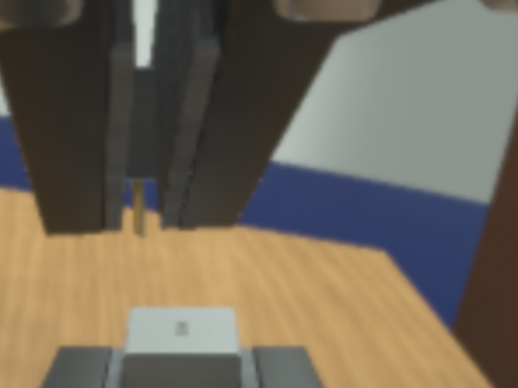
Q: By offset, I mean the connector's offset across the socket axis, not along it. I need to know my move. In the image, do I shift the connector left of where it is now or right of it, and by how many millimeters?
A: Right of it, 5 mm
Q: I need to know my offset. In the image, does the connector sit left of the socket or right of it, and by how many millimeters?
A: Left of it, 5 mm
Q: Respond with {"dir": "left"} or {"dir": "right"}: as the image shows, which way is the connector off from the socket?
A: {"dir": "left"}
